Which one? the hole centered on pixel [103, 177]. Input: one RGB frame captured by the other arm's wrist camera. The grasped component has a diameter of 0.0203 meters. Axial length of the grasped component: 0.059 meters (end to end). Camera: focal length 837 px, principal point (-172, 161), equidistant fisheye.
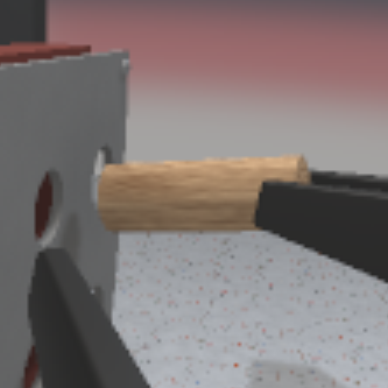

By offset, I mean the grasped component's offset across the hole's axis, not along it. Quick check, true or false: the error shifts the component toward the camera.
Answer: True
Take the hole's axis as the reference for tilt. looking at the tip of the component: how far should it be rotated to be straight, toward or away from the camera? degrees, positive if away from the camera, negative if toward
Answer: -9°
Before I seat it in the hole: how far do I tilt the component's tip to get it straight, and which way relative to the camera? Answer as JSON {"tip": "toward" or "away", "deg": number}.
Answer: {"tip": "toward", "deg": 9}
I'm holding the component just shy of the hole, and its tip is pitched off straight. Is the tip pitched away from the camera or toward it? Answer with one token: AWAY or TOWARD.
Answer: AWAY
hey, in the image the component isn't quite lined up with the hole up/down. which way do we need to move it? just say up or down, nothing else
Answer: up
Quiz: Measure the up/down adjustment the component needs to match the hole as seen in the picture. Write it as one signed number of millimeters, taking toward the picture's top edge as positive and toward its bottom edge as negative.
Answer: +5.8 mm
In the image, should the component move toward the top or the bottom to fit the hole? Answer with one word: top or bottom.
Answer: top
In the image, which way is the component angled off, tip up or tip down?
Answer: Tip down
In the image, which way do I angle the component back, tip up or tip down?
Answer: Tip up
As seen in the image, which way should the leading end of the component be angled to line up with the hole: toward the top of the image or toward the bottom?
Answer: top
